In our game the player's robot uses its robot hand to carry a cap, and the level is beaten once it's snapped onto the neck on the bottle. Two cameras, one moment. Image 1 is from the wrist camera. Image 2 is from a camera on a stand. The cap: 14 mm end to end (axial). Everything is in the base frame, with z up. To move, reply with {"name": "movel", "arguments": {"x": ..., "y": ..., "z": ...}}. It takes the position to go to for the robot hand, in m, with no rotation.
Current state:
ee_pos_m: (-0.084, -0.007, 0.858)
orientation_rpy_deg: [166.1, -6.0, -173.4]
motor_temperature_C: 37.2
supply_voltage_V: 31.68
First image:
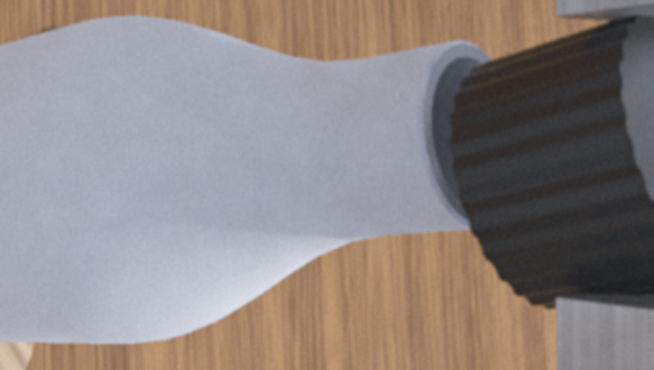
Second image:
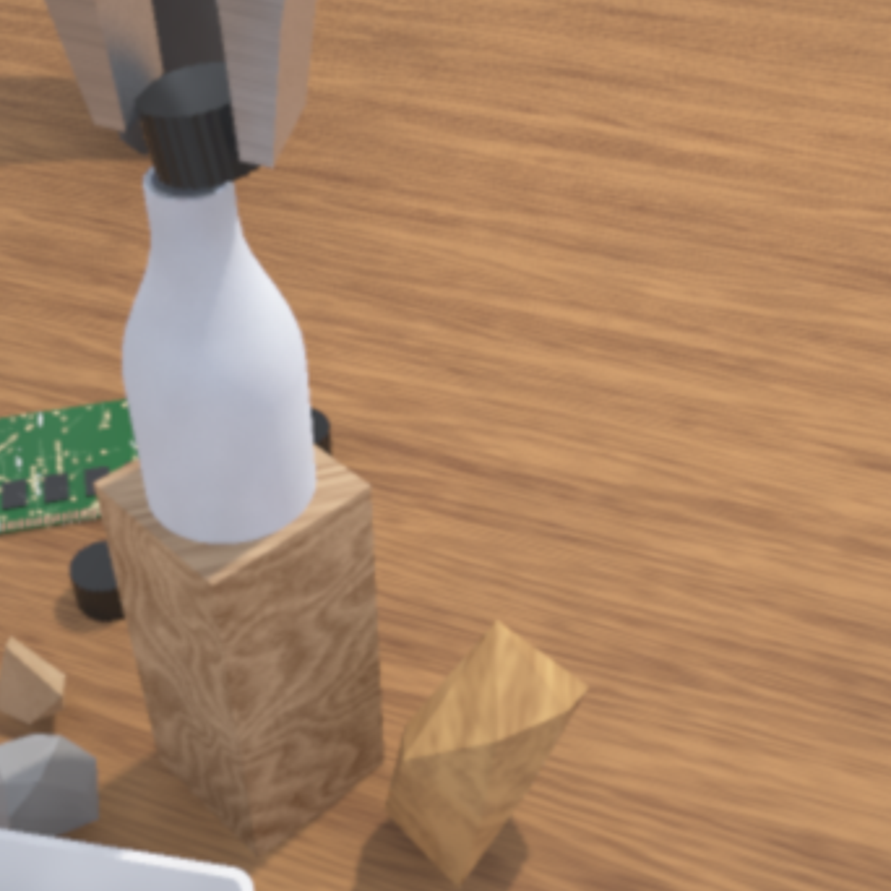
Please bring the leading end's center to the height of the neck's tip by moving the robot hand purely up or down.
{"name": "movel", "arguments": {"x": -0.084, "y": -0.007, "z": 0.855}}
